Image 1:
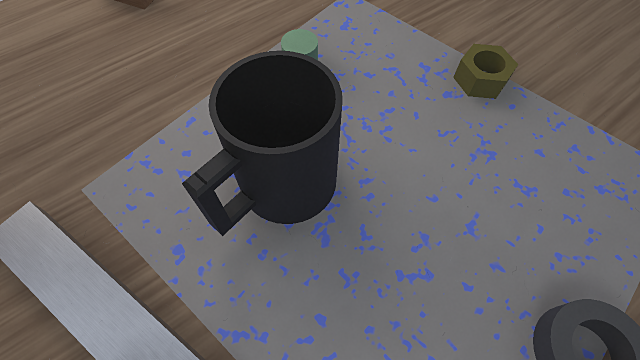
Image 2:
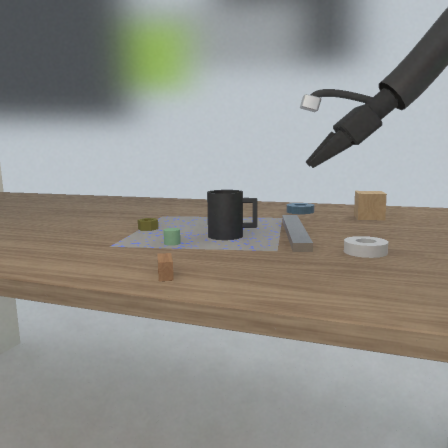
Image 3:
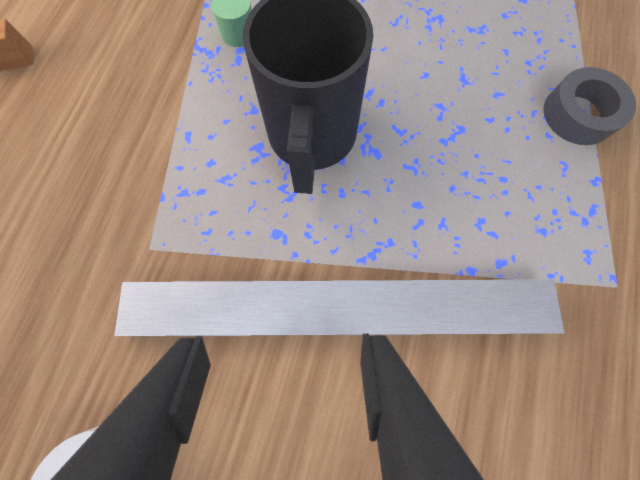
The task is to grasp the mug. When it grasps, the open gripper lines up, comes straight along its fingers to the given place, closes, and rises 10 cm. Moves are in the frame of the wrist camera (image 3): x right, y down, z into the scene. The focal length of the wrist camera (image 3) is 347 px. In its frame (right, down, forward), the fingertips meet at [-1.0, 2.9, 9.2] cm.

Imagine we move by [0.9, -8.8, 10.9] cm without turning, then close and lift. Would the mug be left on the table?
No

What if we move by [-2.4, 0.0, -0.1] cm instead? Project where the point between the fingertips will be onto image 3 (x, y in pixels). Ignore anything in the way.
[192, 351]

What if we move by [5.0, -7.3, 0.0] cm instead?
[470, 72]

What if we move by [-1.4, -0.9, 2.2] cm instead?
[247, 301]

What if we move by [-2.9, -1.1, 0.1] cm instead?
[178, 307]

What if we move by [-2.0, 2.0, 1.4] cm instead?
[225, 399]

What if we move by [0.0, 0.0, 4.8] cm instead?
[296, 311]

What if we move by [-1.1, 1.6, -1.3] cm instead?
[232, 437]
